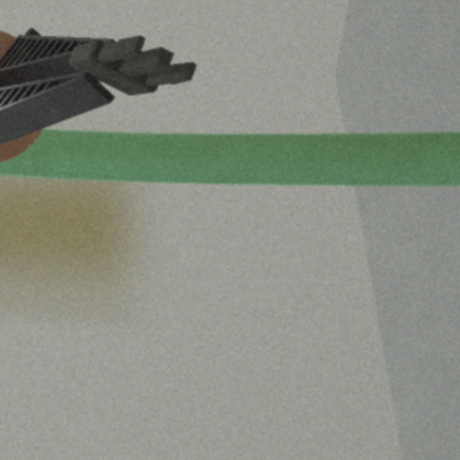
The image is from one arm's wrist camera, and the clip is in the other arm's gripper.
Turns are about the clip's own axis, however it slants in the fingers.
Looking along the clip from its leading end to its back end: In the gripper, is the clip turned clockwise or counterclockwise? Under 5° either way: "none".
counterclockwise

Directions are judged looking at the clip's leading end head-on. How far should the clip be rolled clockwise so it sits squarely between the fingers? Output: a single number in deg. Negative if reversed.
+17
